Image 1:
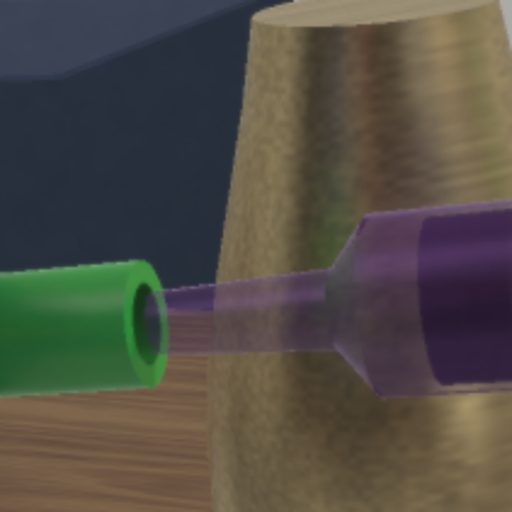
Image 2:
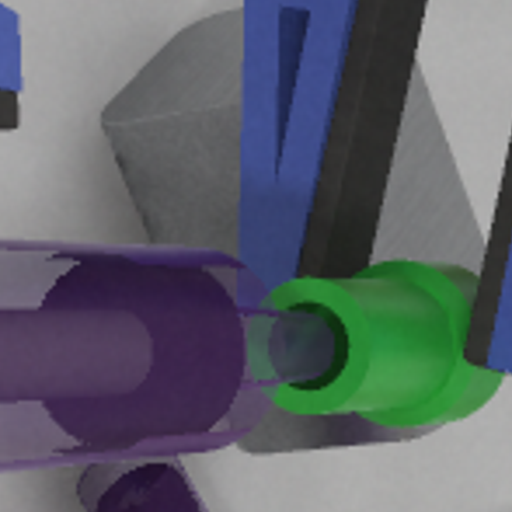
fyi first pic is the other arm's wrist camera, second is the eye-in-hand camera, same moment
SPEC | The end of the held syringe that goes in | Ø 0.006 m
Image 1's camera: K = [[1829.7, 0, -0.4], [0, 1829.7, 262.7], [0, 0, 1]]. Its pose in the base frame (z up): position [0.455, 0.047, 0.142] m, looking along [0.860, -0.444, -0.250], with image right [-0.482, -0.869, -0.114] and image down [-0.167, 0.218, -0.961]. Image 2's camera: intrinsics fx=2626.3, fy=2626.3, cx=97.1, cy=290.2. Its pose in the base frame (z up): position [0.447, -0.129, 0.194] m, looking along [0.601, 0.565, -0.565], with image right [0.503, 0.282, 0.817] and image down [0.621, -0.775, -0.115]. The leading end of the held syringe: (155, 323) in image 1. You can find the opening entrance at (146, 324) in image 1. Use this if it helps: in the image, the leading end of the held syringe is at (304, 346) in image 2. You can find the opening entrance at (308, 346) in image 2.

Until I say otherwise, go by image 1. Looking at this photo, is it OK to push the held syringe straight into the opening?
Yes. It's lined up and straight, so guide it straight in.
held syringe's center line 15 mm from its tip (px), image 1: (351, 307)
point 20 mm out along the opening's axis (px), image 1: (411, 303)
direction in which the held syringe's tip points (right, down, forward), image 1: [-0.91, 0.09, 0.41]
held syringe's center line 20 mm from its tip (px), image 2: (169, 350)
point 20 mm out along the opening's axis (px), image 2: (174, 350)
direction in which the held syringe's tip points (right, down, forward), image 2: [0.50, 0.01, 0.87]
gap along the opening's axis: 1 mm
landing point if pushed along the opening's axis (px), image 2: (308, 346)
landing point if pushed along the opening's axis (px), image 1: (146, 324)
